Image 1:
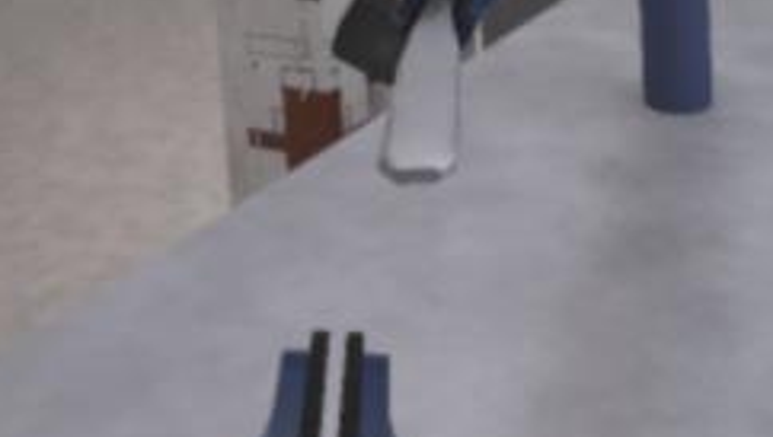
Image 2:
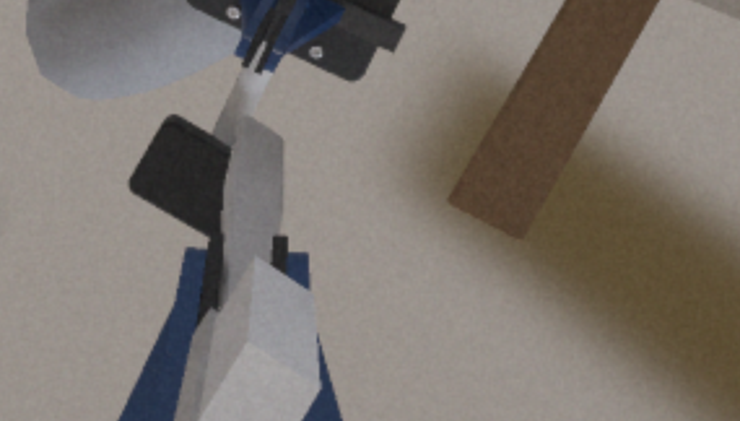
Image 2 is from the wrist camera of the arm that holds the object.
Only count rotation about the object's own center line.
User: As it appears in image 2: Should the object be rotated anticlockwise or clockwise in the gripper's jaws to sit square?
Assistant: Anticlockwise
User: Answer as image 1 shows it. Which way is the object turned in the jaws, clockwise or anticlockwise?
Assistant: Anticlockwise
